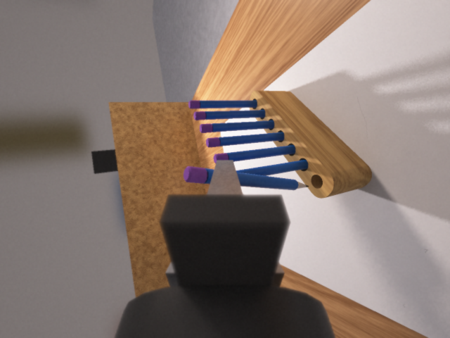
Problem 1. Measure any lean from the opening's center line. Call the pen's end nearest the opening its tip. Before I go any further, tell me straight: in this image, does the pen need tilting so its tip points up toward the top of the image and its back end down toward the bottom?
Yes
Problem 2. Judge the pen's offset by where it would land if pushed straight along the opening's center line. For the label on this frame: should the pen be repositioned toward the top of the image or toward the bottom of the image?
Top
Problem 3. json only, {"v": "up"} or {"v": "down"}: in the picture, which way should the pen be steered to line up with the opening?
{"v": "up"}
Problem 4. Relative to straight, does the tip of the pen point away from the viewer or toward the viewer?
away
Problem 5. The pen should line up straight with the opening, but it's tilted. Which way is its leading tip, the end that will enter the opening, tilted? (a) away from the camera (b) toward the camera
a
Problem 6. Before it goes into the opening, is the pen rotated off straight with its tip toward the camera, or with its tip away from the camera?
It's rotated with its tip away from the camera.
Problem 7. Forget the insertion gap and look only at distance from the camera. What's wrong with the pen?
Too close to the camera.
